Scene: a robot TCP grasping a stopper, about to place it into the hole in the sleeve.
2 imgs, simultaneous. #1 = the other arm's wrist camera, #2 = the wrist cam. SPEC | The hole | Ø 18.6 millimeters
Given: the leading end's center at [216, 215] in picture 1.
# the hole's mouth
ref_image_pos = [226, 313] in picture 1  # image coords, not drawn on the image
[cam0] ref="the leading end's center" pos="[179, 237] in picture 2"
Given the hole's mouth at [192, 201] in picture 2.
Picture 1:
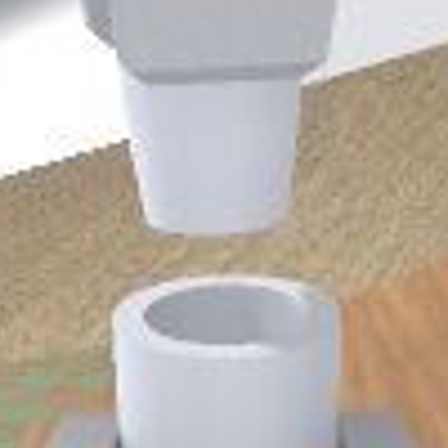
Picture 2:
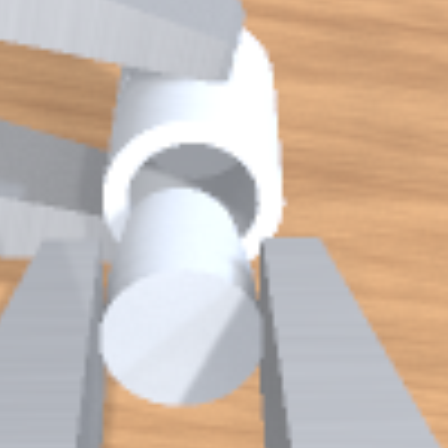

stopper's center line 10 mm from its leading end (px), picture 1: [212, 120]
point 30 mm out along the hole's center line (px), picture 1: [222, 34]
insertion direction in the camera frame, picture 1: [0.02, 0.89, 0.45]
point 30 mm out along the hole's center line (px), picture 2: [188, 325]
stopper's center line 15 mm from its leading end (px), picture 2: [181, 299]
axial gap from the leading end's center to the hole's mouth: 11.8 mm
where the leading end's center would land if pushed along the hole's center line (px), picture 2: [181, 194]
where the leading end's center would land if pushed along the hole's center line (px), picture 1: [218, 319]
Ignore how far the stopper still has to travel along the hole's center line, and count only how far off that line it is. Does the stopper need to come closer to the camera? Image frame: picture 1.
No.
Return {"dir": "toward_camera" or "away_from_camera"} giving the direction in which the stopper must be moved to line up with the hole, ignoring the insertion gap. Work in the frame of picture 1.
{"dir": "away_from_camera"}
